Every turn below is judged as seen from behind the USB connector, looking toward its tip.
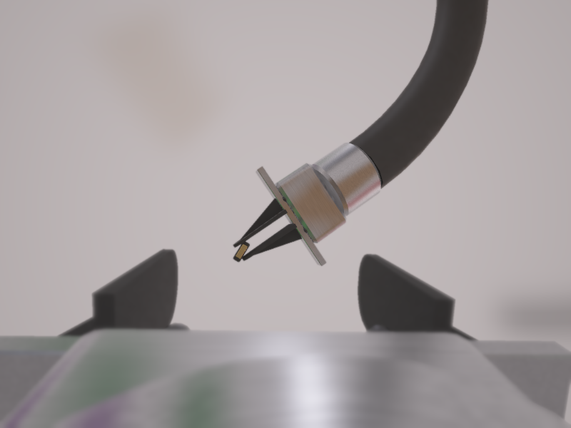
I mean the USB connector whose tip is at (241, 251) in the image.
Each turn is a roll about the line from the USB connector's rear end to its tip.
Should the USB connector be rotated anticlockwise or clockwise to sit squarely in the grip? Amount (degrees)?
Anticlockwise, 24°
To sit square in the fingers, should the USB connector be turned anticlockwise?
Yes
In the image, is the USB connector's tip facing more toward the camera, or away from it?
Toward
